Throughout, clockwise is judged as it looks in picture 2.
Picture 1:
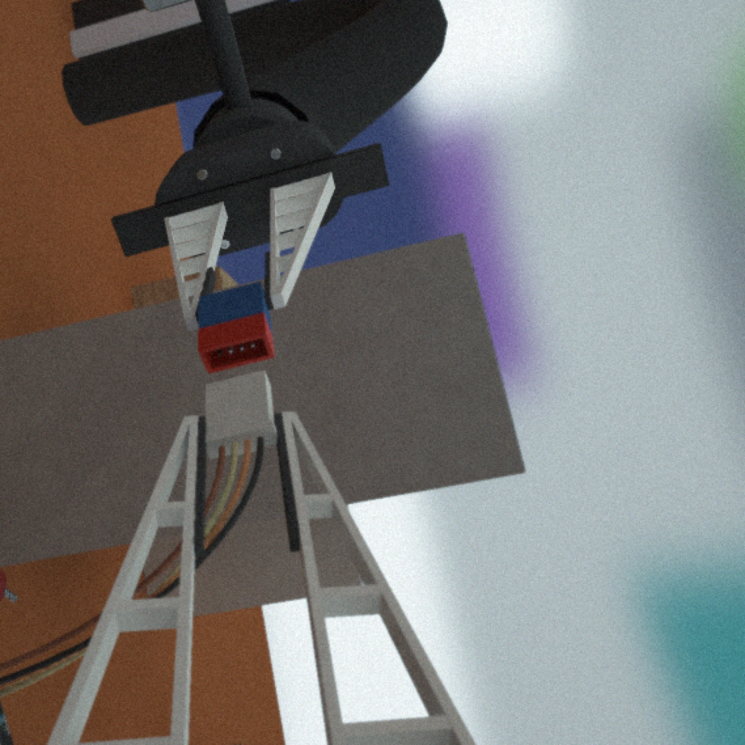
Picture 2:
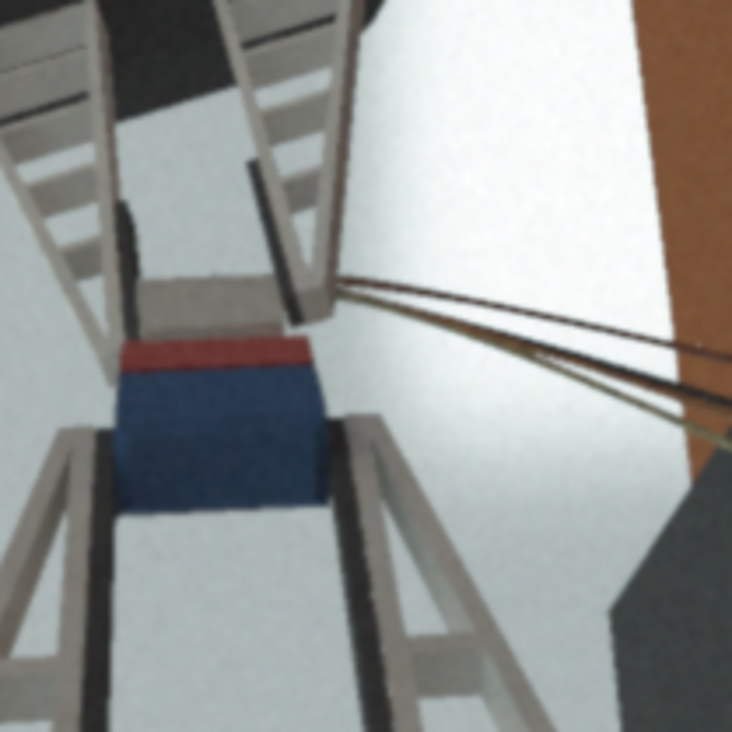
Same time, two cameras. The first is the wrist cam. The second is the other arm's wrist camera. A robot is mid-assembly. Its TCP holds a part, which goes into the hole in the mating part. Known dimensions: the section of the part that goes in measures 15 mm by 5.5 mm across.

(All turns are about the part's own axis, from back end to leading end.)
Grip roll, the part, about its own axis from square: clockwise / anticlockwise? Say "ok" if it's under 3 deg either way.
clockwise
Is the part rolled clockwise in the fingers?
yes
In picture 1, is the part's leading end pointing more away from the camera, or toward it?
away
